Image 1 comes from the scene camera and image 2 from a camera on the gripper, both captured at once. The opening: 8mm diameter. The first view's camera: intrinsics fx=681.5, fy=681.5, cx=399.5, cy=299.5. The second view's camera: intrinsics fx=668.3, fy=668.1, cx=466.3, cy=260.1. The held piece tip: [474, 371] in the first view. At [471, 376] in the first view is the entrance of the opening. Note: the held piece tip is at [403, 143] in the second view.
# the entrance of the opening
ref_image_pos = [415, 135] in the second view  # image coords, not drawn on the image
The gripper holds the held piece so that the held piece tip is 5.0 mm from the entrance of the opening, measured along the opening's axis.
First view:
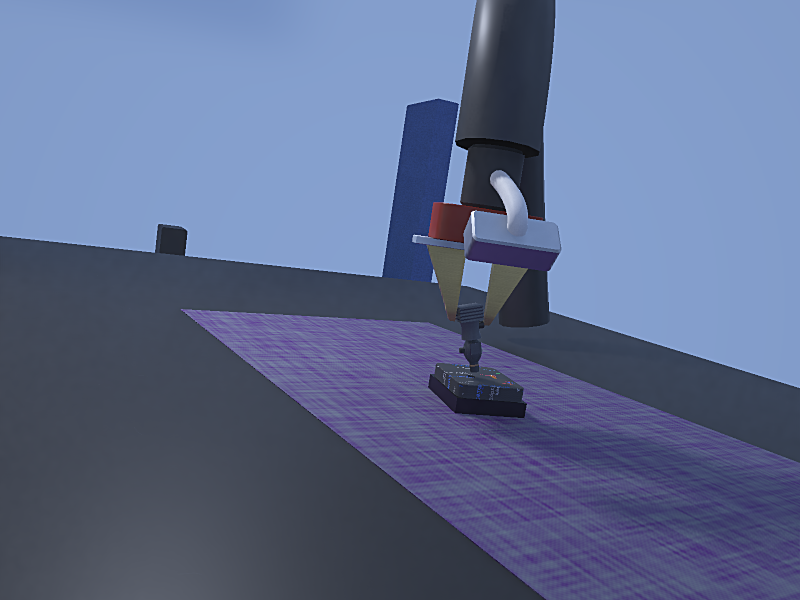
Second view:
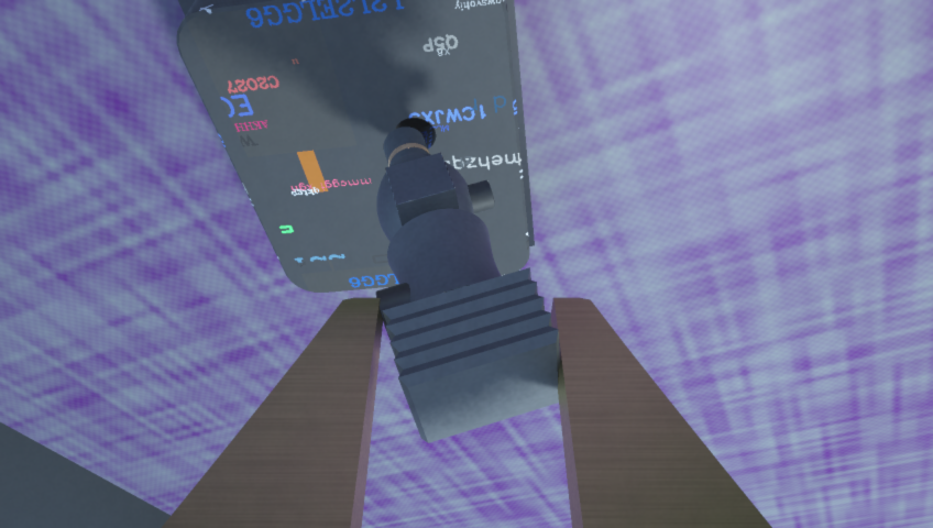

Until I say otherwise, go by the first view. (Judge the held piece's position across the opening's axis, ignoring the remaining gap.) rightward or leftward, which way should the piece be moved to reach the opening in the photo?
leftward
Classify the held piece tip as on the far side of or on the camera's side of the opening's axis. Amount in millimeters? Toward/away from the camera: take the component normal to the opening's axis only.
1.1 mm to the camera's side
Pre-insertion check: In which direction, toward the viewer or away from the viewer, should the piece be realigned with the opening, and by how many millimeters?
Away from the viewer, 1.1 mm
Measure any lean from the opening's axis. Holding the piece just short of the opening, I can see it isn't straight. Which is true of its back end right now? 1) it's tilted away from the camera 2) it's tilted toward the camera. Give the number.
2
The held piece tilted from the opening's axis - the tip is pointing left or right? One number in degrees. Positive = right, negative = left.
15
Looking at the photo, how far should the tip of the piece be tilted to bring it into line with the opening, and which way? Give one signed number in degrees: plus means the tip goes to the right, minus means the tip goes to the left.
-15°
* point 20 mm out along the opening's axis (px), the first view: [475, 353]
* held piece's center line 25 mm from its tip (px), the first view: [471, 342]
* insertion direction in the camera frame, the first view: [-0.15, 0.98, 0.12]
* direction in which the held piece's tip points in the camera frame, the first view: [0.12, 0.98, 0.14]
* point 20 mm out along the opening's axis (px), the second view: [408, 203]
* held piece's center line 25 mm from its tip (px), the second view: [434, 234]
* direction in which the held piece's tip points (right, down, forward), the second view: [-0.26, -0.70, 0.66]
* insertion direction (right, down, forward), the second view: [0.00, -0.72, 0.70]
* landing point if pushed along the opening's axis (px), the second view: [405, 127]
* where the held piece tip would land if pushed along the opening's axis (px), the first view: [473, 377]
